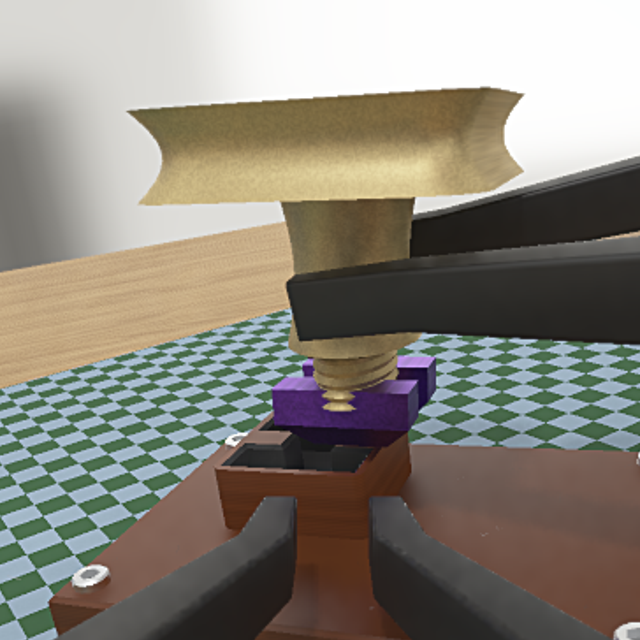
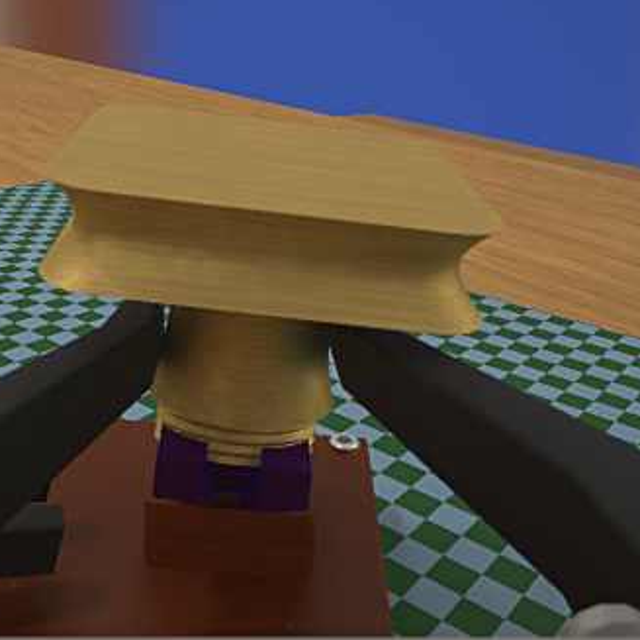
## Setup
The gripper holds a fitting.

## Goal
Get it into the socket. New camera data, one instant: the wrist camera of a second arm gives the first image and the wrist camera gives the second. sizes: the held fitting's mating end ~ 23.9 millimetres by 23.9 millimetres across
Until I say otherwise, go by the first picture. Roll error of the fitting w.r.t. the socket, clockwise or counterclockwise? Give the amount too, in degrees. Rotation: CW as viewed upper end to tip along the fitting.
Counterclockwise, 4 deg
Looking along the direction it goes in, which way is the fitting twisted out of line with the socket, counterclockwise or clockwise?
It's twisted 4° counterclockwise out of line.
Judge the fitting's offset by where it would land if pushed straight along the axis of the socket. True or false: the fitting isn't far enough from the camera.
True
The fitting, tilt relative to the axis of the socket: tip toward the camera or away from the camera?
Toward
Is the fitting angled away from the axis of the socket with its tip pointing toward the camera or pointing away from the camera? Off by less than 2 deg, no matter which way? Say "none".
Toward
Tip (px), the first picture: [360, 433]
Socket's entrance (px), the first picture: [313, 438]
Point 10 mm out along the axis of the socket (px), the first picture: [306, 389]
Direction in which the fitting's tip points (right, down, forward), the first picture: [0.05, 0.94, 0.33]
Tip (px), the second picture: [227, 483]
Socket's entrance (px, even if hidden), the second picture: [236, 461]
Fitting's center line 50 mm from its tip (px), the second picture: [265, 202]
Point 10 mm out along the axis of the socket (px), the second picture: [238, 411]
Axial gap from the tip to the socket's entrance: 1.9 mm
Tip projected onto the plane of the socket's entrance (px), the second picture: [227, 492]
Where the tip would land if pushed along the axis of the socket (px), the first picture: [361, 442]
